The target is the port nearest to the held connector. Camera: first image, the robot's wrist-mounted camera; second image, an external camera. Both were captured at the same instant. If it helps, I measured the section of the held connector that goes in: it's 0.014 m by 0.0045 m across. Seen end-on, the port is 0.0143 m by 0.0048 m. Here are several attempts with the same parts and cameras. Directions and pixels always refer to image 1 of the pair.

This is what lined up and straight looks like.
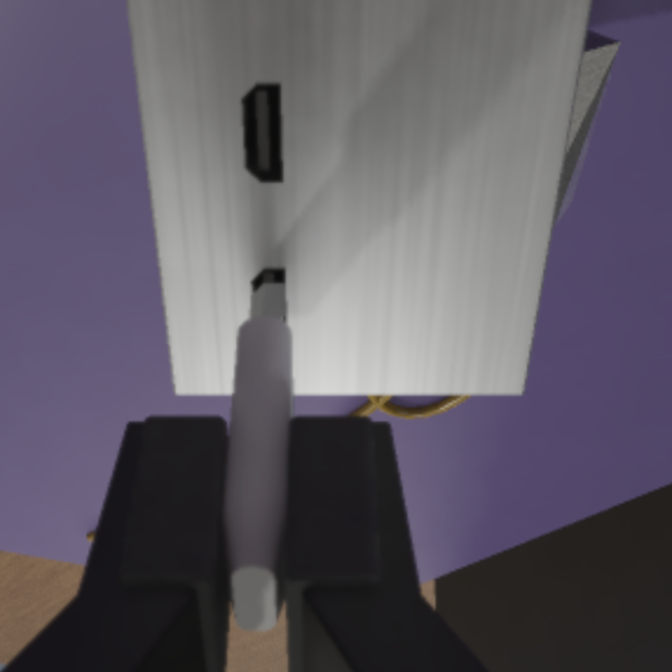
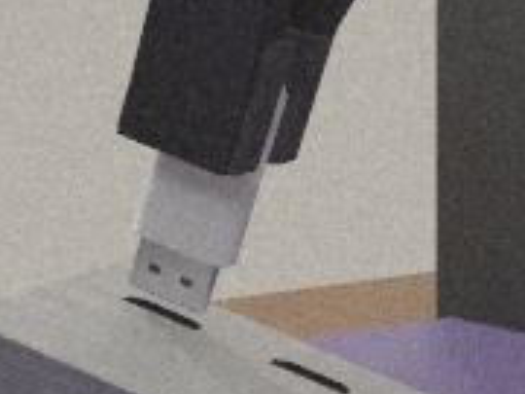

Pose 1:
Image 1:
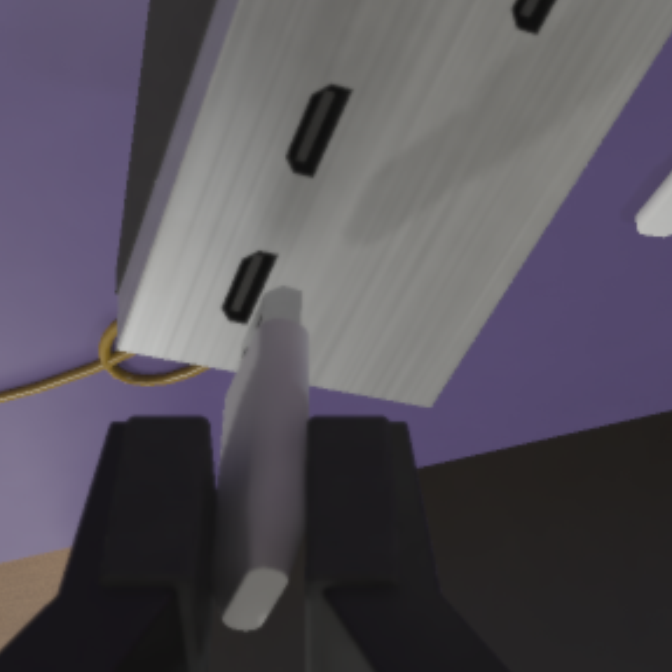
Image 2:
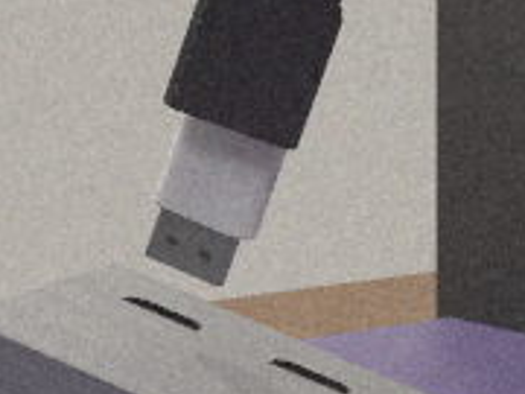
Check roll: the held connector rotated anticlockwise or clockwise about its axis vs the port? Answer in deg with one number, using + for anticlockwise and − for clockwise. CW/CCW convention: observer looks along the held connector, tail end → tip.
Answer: -0.4
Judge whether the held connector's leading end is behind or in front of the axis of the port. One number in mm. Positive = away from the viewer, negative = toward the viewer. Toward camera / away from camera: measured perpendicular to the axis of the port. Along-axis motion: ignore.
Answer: -1.4
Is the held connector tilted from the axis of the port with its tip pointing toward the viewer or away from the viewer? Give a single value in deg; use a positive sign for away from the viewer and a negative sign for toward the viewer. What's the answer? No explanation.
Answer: +2.8
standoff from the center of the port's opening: 8.9 mm

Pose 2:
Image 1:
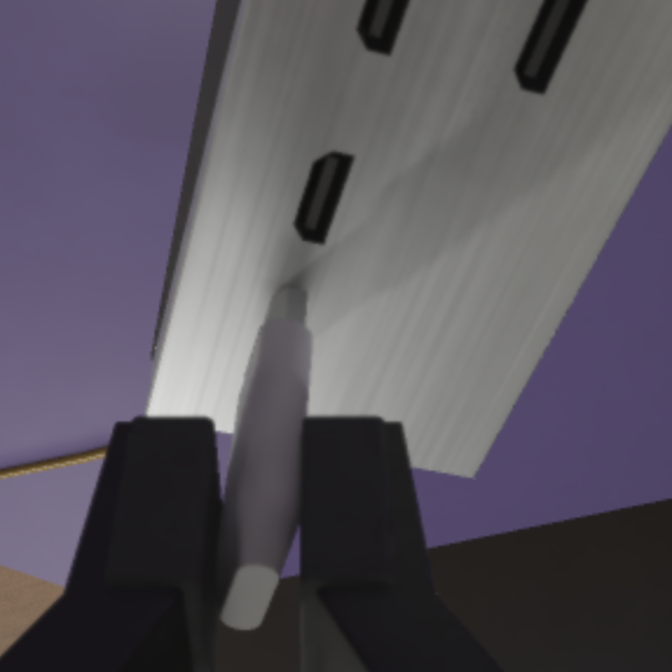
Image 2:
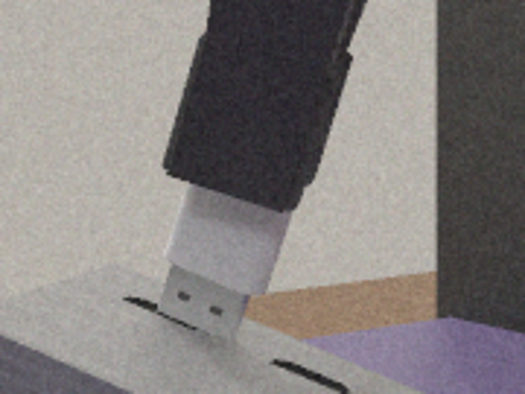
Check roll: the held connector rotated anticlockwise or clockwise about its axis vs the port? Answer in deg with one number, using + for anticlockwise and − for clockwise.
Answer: +0.2
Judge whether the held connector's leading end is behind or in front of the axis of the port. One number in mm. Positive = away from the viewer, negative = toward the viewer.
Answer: -6.3
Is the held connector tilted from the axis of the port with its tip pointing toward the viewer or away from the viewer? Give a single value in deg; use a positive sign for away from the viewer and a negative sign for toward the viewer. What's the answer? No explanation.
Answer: +0.8
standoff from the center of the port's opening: 0.3 mm

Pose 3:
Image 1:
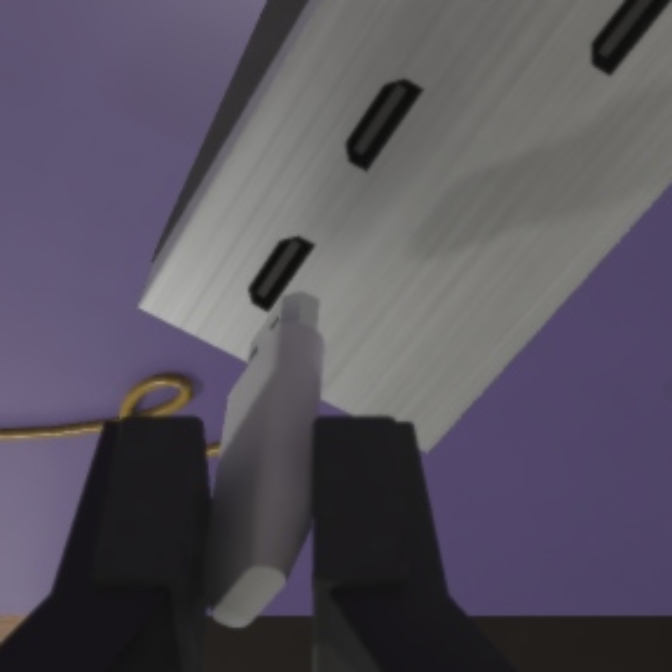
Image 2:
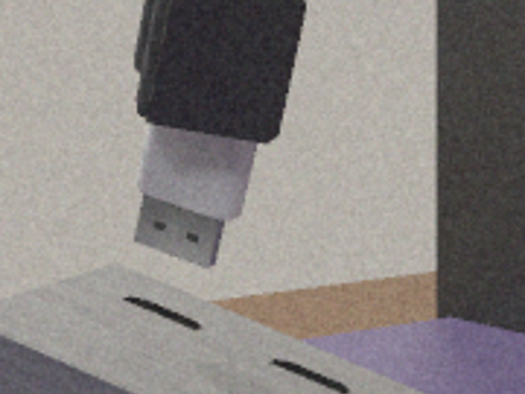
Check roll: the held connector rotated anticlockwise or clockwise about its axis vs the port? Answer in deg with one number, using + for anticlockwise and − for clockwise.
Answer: +0.8
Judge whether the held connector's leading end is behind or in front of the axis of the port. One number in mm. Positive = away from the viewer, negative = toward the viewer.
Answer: +0.9
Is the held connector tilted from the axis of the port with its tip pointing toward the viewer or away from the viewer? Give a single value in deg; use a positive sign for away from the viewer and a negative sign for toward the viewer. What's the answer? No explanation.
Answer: -3.8
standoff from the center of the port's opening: 11.3 mm

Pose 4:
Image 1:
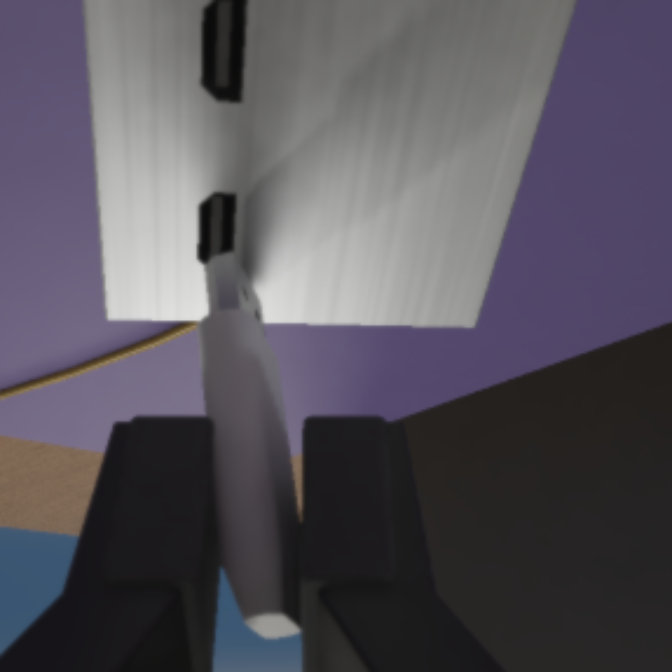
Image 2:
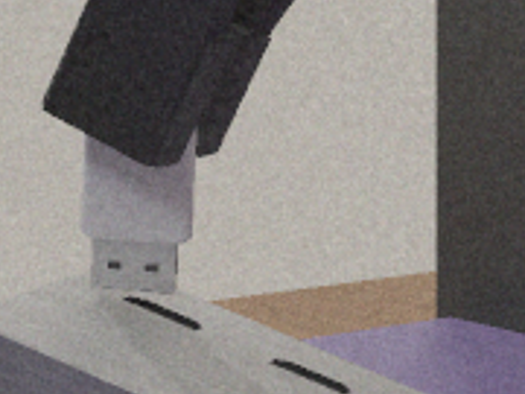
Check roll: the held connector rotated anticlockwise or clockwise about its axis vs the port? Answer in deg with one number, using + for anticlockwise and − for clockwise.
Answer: +18.7
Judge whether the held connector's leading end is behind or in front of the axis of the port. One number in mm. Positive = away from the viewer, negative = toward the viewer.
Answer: +5.7
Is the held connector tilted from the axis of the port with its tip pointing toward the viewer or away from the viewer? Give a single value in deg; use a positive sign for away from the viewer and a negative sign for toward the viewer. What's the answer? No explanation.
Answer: -12.4
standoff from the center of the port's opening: 2.9 mm

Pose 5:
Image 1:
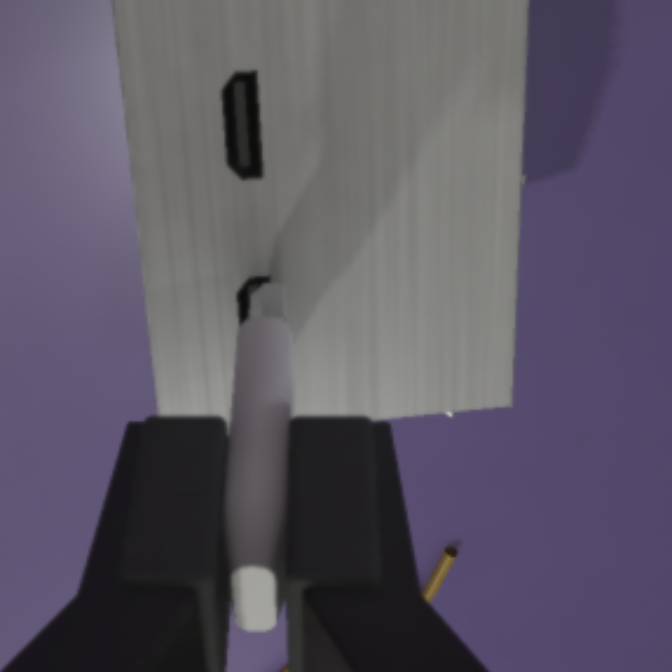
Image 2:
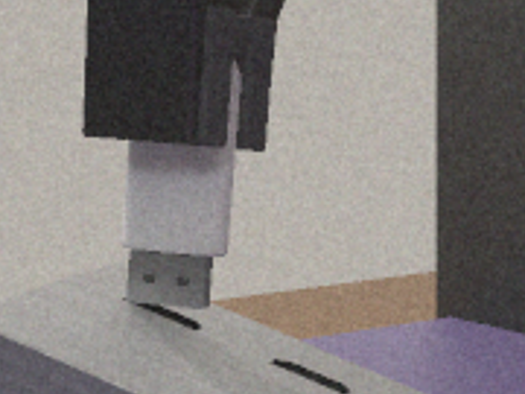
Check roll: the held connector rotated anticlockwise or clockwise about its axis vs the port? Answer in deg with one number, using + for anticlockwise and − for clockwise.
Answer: -1.1
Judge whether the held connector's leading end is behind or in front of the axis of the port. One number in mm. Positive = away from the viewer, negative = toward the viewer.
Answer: -0.9
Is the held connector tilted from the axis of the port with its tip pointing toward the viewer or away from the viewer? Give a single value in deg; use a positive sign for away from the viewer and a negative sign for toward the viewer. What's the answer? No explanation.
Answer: -15.5
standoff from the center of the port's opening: 2.1 mm
